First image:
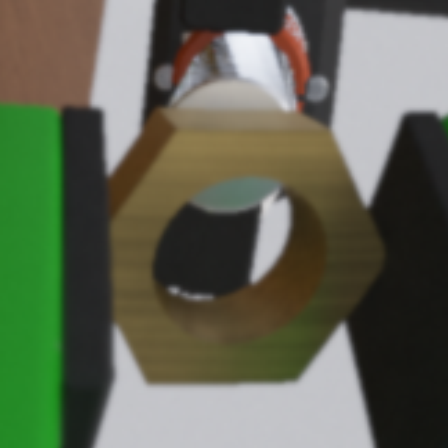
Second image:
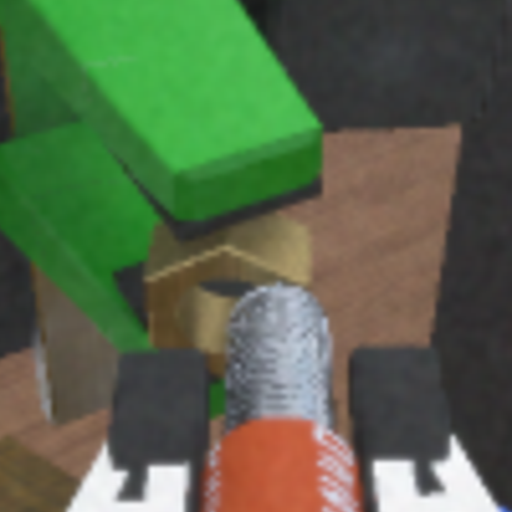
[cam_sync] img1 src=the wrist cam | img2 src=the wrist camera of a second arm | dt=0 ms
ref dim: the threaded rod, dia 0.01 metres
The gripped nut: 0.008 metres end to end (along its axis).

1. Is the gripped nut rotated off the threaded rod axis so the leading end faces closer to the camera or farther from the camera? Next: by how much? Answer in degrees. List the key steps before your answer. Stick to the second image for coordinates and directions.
Leading end at [227, 317]
10 mm back along its center line: [233, 251]
If it were straight, that would be at [229, 271]
The difference has a component of 21.6 px closer to the camera
At about 8.54 px/mm, that's 21.6 / 8.54 = 2.5 mm
Its rear end leans asin(2.5 / 10) = 14° that way, so its leading end points farther from the camera
=> 14 degrees farther

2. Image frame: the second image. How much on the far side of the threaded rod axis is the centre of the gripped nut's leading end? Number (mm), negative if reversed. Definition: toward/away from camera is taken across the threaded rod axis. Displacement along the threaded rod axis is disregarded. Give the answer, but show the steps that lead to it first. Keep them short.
The second image: leading end at [227, 317], threaded rod at [278, 326]
The first image: leading end at [213, 225], threaded rod at [228, 145]
Let g be the gap along the axis, d the offset away from the second image's camera, and s the offset to the right in the second image
s ≈ -5.0 mm
In the second image it looks 1.0 mm out along the axis: 0.49 g - 0.87 d - 0.03 s = 1.0
In the first image it looks 0.1 mm across the axis (right is positive): -1.0 d - 0.1 s = 0.1
Solving: g = 2.4 mm, d = 0.4 mm
=> 0.4

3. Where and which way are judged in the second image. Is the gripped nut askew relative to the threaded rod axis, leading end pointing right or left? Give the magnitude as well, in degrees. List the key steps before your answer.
Leading end at [227, 317]
10 mm back along its center line: [233, 251]
If it were straight, that would be at [229, 271]
The difference has a component of 4.3 px right
At about 9.58 px/mm, that's 4.3 / 9.58 = 0.4 mm
Its rear end leans asin(0.4 / 10) = 2° that way, so its leading end points left
=> 2 degrees left

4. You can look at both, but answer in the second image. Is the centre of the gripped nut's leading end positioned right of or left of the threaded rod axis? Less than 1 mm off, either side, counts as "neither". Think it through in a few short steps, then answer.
Leading end at [227, 317], threaded rod at [278, 326]
Gap along the axis ≈ 2.4 mm
Pushed straight on, it lands at [227, 329]
Its miss has a component of 51.1 px left
Scale that way ≈ 10.21 px/mm
Offset = 51.1 / 10.21 = 5.0 mm
=> Left
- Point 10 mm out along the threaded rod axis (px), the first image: [220, 183]
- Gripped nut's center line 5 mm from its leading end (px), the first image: [228, 246]
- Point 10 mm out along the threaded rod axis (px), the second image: [277, 279]
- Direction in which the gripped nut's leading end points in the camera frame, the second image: [0.00, 0.68, -0.73]
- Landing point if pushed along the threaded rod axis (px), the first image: [215, 215]

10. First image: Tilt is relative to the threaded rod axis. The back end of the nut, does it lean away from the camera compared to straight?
No

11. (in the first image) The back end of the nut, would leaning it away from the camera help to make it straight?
Yes
